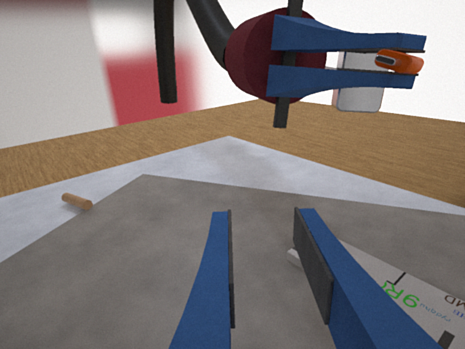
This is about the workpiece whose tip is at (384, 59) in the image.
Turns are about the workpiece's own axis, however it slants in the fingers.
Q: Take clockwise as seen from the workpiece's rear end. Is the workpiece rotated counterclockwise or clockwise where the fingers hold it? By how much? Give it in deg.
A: 12° counterclockwise

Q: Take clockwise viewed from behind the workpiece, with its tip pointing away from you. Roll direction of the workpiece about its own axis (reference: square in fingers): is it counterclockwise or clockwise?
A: Counterclockwise
